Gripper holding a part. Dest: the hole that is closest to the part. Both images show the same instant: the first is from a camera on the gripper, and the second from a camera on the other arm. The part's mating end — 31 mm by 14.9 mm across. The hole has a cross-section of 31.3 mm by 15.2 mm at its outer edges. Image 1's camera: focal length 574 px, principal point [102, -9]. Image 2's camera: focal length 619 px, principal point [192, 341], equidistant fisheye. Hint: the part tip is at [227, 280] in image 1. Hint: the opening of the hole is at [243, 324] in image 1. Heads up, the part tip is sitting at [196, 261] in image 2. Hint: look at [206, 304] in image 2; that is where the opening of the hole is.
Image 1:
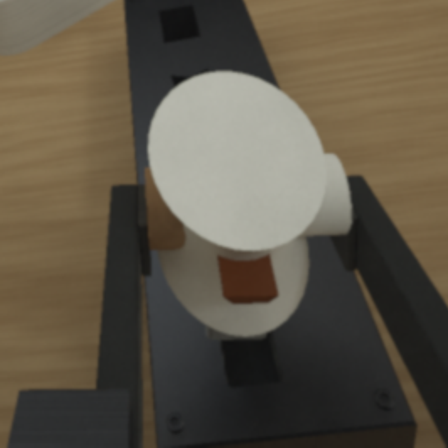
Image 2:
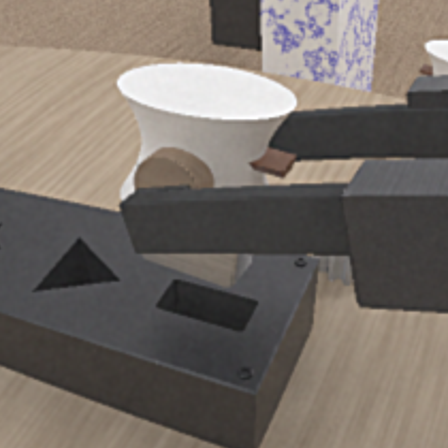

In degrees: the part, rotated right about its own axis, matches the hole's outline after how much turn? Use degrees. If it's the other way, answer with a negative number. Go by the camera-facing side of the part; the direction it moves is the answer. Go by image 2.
3
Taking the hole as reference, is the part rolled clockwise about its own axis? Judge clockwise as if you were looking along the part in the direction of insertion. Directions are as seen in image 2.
Yes
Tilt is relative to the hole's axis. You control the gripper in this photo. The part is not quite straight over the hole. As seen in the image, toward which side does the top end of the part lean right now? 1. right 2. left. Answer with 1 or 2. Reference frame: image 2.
1
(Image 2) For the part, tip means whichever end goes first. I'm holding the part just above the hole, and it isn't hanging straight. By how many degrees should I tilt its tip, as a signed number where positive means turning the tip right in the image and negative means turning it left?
6°
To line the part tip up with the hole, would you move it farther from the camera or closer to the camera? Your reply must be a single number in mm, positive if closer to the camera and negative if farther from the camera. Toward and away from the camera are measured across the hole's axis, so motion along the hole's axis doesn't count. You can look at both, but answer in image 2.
-1
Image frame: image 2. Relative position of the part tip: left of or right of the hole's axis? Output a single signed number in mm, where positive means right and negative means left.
-2
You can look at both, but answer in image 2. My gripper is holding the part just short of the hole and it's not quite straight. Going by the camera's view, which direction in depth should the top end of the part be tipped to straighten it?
Toward the camera
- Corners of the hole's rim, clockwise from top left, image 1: [208, 277], [256, 270], [285, 381], [227, 388]
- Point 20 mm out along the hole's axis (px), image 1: [236, 285]
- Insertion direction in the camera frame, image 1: [0.22, 0.83, 0.51]
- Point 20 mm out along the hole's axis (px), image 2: [203, 258]
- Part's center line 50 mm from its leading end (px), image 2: [204, 107]
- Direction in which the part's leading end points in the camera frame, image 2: [-0.04, 0.72, 0.69]
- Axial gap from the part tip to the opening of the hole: 20 mm
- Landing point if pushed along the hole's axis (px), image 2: [200, 307]
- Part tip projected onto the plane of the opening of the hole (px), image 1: [234, 320]
